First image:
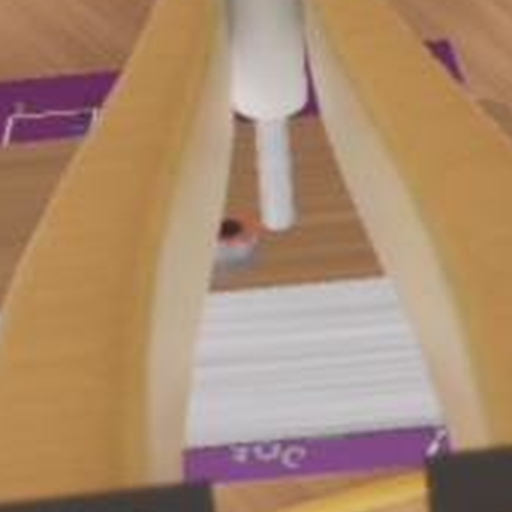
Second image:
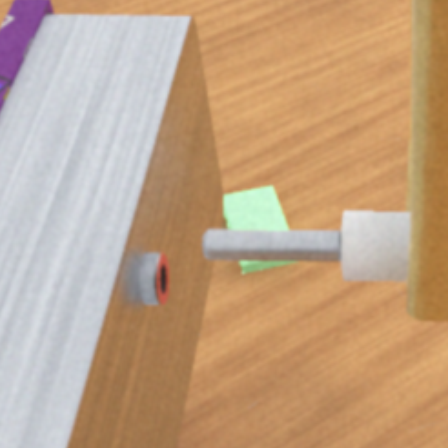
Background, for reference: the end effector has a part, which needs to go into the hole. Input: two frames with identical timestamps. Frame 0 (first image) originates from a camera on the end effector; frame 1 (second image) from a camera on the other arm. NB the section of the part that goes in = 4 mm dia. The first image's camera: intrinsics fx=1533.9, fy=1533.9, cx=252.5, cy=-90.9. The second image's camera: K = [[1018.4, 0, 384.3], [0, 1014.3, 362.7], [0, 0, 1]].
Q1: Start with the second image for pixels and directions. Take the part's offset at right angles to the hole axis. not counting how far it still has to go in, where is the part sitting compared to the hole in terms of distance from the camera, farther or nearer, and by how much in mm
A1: nearer, 14.3 mm
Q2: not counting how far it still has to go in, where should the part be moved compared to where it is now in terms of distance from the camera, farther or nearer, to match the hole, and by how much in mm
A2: farther, 14.3 mm
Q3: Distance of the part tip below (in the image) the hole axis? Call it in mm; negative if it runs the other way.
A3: -4.7
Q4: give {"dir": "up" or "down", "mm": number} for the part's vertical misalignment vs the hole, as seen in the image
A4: {"dir": "up", "mm": 4.7}
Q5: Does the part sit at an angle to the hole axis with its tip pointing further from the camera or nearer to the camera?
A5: Further
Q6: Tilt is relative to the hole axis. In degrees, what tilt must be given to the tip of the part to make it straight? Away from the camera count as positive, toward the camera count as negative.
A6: -2°
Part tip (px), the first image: (277, 223)
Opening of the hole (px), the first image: (227, 229)
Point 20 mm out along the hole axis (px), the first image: (213, 100)
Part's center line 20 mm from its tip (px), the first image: (268, 85)
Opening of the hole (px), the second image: (163, 279)
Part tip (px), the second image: (205, 244)
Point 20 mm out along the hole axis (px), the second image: (302, 281)
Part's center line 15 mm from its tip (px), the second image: (321, 246)
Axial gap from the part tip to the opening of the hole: 8.9 mm
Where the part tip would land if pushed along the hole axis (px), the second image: (136, 243)
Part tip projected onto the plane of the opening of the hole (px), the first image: (283, 282)
